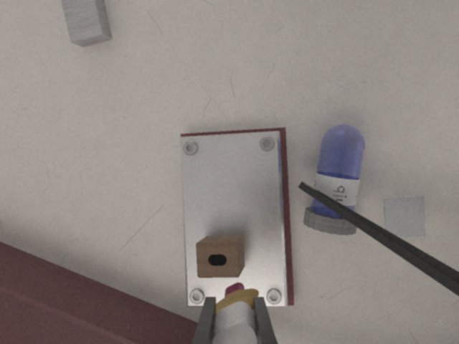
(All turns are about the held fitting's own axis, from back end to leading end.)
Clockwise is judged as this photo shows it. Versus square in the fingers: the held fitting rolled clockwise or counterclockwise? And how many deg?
26° counterclockwise

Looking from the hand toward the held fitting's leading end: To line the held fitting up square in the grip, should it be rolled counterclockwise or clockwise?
clockwise

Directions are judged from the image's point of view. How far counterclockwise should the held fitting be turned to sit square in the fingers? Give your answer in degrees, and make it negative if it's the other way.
-26

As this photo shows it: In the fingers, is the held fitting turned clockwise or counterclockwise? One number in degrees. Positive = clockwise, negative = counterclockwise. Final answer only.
-26
